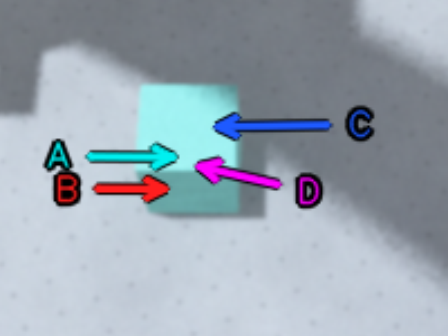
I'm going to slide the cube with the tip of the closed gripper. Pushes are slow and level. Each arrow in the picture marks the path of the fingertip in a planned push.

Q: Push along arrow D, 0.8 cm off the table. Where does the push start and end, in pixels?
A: From (277, 184) to (200, 166)

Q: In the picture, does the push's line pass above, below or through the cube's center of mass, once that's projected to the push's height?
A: Through it

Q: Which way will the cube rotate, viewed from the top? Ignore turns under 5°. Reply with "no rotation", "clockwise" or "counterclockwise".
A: no rotation
